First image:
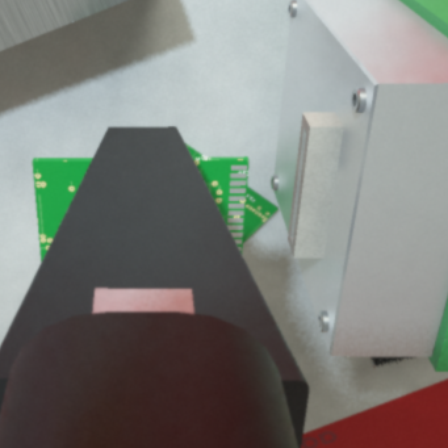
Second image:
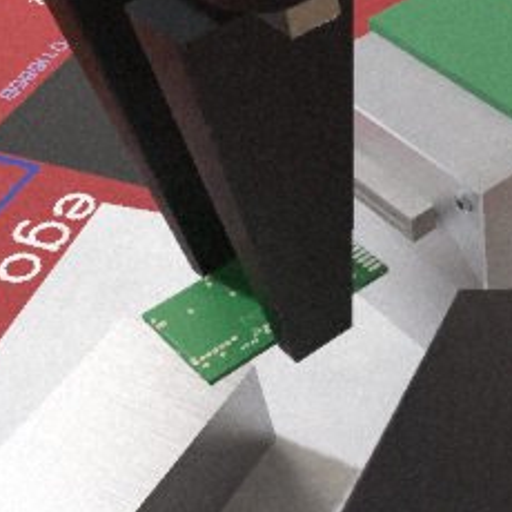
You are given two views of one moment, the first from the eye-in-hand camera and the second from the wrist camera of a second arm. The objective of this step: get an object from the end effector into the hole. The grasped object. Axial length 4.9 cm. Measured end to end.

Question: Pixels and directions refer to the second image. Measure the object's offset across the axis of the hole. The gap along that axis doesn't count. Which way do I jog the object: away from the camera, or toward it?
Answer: away

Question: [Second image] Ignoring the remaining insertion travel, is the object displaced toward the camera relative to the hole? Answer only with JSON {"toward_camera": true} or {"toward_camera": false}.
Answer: {"toward_camera": true}

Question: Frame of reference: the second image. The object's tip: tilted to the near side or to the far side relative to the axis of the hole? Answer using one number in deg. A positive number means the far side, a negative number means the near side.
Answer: 0

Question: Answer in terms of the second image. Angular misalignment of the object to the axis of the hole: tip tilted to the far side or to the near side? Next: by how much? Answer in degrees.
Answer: 0°

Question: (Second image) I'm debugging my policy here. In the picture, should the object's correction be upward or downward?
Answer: Upward

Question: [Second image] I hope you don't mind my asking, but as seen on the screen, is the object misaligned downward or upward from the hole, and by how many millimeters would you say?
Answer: Downward, 6.7 mm

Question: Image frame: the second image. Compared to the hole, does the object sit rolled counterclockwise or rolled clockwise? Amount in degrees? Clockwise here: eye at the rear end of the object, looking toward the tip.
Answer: counterclockwise, 2°

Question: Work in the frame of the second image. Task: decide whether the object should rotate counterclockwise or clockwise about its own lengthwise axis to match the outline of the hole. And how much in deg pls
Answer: clockwise, 2°
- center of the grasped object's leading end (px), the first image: [244, 211]
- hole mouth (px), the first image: [298, 187]
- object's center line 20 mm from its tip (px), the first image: [160, 211]
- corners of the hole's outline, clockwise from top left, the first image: [303, 127], [306, 132], [292, 243], [290, 237]
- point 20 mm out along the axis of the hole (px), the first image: [209, 187]
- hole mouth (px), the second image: [367, 197]
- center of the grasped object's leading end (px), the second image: [351, 240]
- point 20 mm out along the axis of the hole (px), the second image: [301, 237]
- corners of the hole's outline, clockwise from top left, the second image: [330, 165], [405, 222], [406, 230], [332, 173]
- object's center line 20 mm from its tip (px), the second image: [283, 282]
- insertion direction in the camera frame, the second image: [0.74, -0.54, 0.40]
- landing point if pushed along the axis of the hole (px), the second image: [388, 217]
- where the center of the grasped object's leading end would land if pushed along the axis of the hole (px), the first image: [293, 211]
